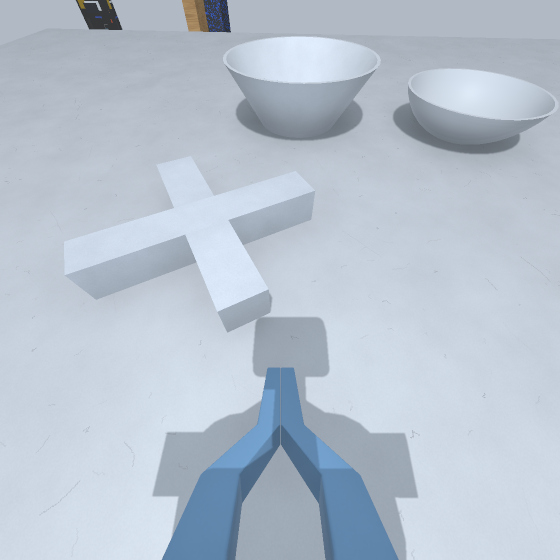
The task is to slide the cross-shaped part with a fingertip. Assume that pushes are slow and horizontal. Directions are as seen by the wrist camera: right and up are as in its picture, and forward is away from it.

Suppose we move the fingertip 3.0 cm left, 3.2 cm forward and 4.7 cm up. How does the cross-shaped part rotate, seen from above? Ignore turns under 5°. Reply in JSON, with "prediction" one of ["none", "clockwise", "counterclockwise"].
{"prediction": "none"}

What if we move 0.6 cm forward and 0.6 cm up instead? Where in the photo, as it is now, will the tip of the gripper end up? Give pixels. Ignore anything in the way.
(280, 360)

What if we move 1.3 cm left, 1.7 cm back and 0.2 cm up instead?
(247, 389)

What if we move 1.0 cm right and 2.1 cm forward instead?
(299, 361)

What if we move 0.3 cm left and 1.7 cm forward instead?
(275, 364)
